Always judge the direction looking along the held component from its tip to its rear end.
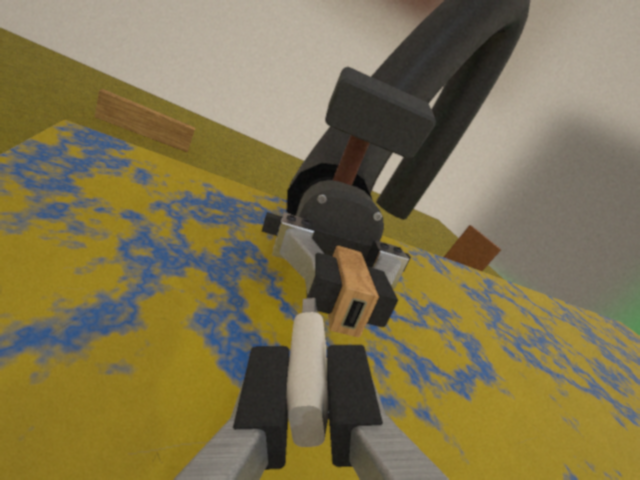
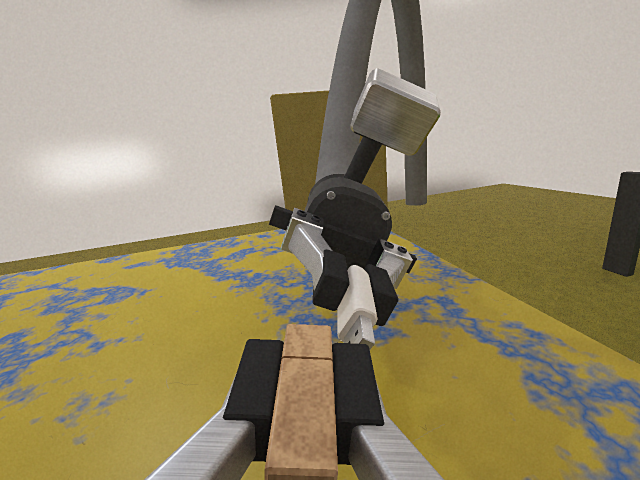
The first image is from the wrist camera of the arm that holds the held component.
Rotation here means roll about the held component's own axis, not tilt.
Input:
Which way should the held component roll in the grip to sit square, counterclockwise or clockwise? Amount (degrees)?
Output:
Counterclockwise, 6 degrees
